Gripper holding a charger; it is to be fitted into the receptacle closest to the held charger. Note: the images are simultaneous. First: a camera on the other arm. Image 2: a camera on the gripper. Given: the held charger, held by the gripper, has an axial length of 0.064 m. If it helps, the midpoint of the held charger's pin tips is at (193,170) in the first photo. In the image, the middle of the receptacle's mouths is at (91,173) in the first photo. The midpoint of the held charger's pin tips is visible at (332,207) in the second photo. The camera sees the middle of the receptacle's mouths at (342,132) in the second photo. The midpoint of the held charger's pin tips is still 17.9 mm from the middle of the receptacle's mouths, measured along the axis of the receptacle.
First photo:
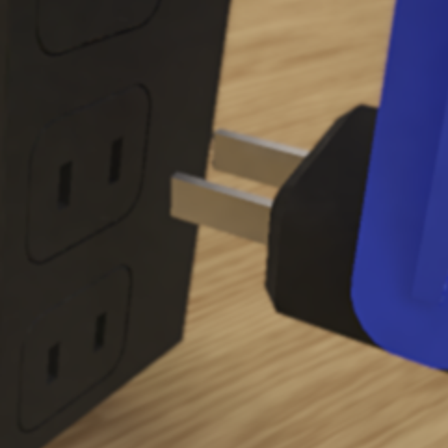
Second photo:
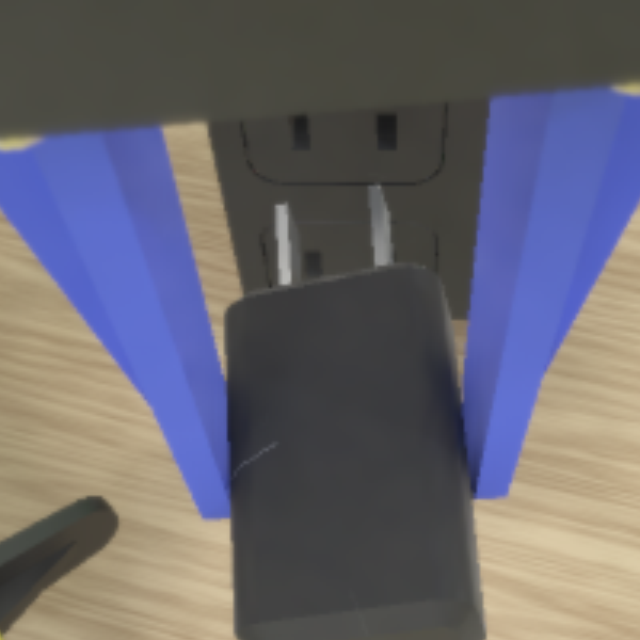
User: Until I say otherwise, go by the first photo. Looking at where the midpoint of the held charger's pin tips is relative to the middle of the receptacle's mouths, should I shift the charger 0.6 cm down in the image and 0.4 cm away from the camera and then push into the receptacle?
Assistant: Not yet. Tilt the charger's tail end 4 deg down in the image and 5 deg towards the camera, pivoting on its tip. Twist it 11 deg clockwise, as seen from its tail end. Then make that move, and guide it straight in.
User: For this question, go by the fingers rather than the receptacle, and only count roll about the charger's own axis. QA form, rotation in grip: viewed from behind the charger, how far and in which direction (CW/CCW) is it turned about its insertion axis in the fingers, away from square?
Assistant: 11° CCW
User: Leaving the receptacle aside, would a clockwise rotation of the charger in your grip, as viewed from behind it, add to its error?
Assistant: No
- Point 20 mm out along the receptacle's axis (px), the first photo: (201,217)
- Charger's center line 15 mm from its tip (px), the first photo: (295,199)
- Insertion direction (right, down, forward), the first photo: [-0.75, -0.35, 0.56]
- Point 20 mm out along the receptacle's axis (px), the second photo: (337,250)
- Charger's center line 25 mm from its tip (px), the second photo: (344,369)
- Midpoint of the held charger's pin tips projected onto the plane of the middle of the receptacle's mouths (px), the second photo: (338,98)
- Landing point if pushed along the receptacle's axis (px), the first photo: (92,132)
